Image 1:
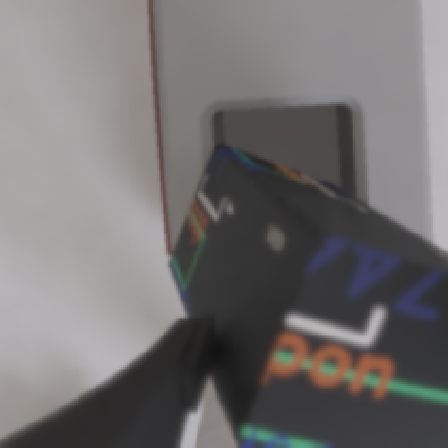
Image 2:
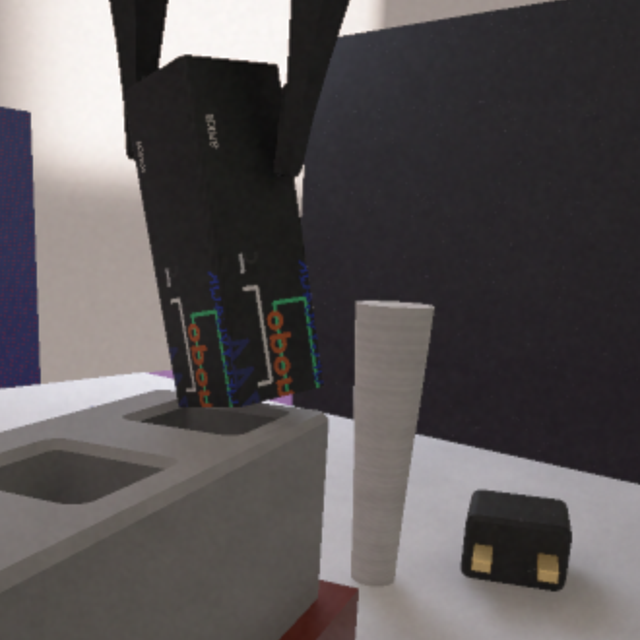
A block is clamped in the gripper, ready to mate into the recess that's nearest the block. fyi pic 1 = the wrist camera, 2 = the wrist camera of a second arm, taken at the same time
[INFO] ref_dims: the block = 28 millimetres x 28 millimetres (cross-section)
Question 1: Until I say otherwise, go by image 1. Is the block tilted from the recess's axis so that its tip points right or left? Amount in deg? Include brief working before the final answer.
Tip at (255, 229)
50 mm back along its center line: (324, 307)
If it were straight, that would be at (252, 318)
The difference has a component of 72.9 px right
At about 7.06 px/mm, that's 72.9 / 7.06 = 10.3 mm
Its tail end leans asin(10.3 / 50) = 12° that way, so its tip points left
So: 12° left

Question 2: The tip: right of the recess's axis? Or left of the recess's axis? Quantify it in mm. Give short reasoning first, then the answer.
Tip at (255, 229), recess at (285, 177)
Gap along the axis ≈ 3.9 mm
Pushed straight in, it lands at (255, 224)
Its miss has a component of 30.8 px left
Scale that way ≈ 4.93 px/mm
Offset = 30.8 / 4.93 = 6.2 mm
So: 6.2 mm left

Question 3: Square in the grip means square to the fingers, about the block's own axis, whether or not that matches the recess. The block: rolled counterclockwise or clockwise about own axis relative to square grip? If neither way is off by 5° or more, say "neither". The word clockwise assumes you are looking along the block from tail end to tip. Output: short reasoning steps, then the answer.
Across its tip, its midline runs from (230, 291) to (280, 165)
Square in the fingers, that would run from (260, 294) to (250, 161)
So it's rolled about 26° clockwise
So: Clockwise

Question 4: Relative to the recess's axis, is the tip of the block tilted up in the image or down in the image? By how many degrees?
1° down

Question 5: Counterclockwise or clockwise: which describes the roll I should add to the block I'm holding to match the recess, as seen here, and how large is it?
Counterclockwise, 26°.

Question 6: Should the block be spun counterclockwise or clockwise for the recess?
Counterclockwise

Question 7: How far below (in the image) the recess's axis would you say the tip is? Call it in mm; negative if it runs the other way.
9.8

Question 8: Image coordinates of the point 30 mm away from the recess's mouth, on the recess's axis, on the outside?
(290, 213)

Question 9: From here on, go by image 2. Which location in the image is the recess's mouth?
(208, 414)

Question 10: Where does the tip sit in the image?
(250, 396)

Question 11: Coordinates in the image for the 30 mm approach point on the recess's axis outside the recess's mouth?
(211, 292)

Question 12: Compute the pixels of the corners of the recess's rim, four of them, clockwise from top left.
(126, 417), (188, 398), (285, 411), (233, 434)

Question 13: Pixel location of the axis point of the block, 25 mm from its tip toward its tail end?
(234, 298)

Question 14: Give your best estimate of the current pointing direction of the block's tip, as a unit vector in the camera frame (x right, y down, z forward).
[0.15, 0.97, 0.18]

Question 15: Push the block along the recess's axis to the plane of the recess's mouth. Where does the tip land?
(250, 411)

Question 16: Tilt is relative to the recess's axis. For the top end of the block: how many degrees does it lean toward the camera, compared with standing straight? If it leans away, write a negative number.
-5°

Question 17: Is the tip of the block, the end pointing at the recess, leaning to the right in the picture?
Yes
